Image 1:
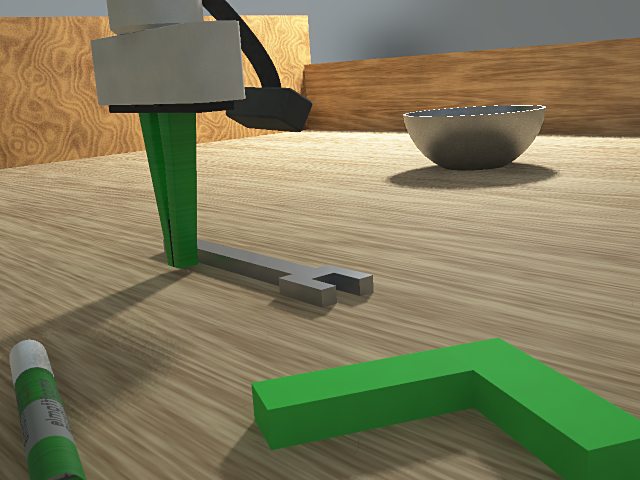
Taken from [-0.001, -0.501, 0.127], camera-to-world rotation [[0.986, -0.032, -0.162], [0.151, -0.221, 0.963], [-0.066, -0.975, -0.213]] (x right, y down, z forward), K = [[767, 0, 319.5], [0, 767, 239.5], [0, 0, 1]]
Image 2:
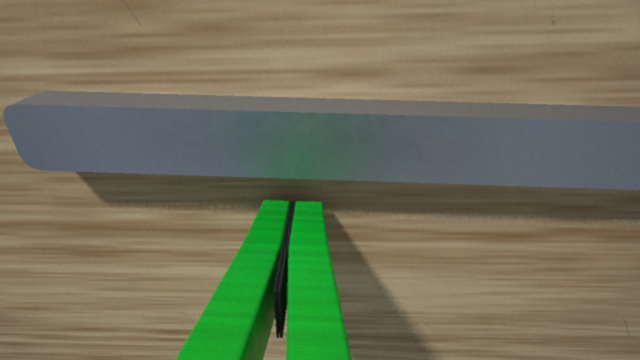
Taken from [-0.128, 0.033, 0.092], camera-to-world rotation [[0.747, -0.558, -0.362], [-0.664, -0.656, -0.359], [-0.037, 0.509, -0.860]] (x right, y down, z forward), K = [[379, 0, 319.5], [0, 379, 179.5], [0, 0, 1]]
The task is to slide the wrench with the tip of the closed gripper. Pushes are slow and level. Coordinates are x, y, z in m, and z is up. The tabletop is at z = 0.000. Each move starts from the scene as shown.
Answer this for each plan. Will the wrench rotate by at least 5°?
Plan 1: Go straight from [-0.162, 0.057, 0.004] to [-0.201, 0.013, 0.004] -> Yes
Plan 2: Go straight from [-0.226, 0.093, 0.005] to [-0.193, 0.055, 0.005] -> No
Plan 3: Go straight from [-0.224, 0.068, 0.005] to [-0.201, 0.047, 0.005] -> No
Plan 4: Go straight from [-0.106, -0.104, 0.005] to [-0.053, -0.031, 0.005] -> Yes
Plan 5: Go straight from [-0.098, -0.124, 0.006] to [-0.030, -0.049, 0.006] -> Yes
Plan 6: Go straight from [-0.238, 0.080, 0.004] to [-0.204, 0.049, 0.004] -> No
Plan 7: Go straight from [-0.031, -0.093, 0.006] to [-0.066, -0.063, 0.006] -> No
